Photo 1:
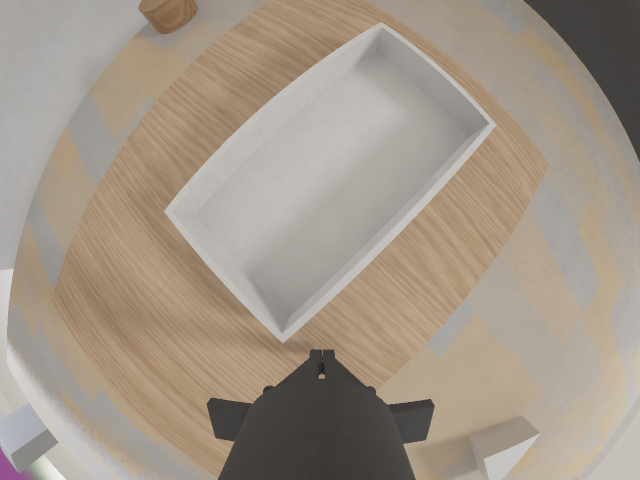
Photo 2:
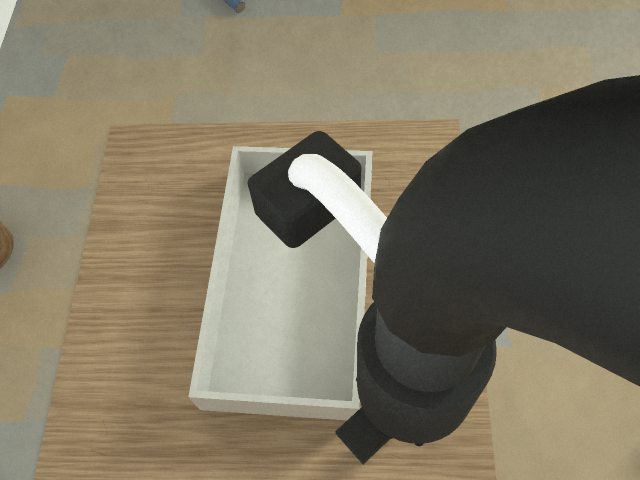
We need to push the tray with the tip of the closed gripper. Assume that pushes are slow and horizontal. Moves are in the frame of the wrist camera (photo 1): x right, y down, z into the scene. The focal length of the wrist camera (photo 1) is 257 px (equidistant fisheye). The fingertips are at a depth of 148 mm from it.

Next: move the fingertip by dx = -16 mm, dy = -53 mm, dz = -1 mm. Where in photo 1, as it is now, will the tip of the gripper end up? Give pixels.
(295, 271)

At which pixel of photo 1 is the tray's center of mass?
(338, 164)

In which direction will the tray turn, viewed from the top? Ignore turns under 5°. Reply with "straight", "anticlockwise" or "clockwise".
clockwise

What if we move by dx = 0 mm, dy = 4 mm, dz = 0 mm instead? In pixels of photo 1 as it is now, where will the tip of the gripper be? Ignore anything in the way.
(322, 360)

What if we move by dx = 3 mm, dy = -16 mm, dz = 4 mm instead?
(327, 329)

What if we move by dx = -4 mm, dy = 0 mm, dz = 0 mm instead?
(315, 354)
